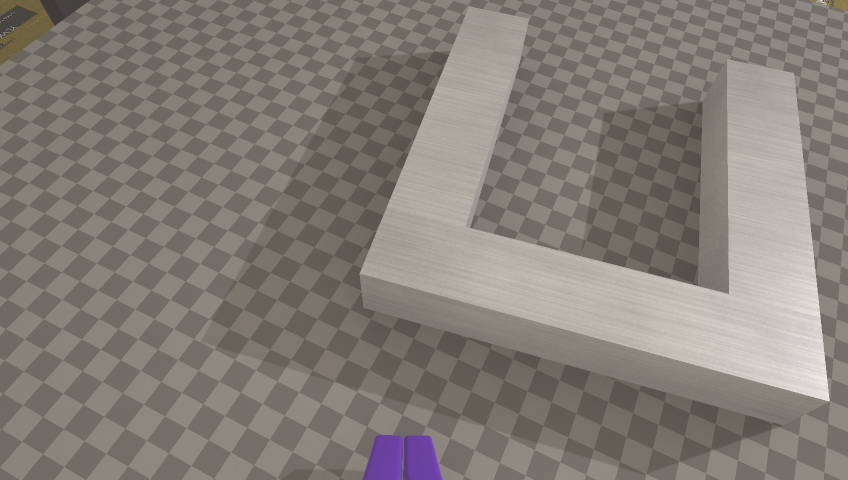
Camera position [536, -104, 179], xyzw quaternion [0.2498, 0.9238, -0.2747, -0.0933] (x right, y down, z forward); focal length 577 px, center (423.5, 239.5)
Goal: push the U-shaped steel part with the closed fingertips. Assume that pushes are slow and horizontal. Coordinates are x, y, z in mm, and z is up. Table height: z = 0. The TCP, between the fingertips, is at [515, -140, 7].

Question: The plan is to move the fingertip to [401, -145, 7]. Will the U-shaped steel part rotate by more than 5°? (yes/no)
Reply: yes
